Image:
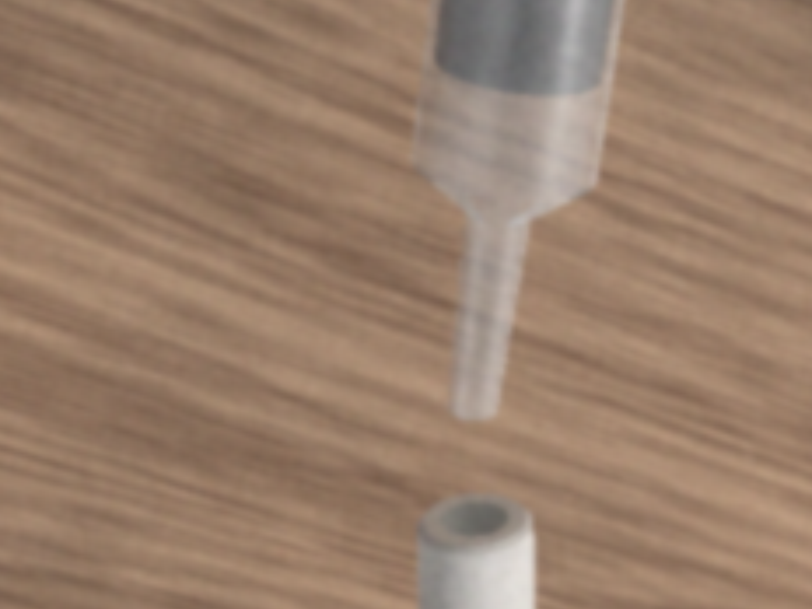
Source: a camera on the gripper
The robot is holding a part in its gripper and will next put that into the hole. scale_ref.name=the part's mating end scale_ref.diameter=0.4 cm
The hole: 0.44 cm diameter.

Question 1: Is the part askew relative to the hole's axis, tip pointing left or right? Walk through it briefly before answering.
Tip at (471, 407)
20 mm back along its center line: (512, 108)
If it were straight, that would be at (466, 98)
The difference has a component of 45.2 px right
At about 16.61 px/mm, that's 45.2 / 16.61 = 2.7 mm
Its rear end leans asin(2.7 / 20) = 8° that way, so its tip points left
Final answer: left
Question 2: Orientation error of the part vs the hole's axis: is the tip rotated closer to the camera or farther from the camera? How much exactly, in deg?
5° farther
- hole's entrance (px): (475, 518)
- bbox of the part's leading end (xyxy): [446, 394, 496, 420]
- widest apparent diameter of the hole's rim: 68 px
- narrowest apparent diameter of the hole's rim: 34 px
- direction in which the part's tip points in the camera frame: [-0.15, 0.96, 0.23]
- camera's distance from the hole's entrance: 10.7 cm
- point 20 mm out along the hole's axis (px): (470, 223)
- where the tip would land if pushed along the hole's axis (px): (473, 532)
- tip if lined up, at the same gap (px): (473, 396)
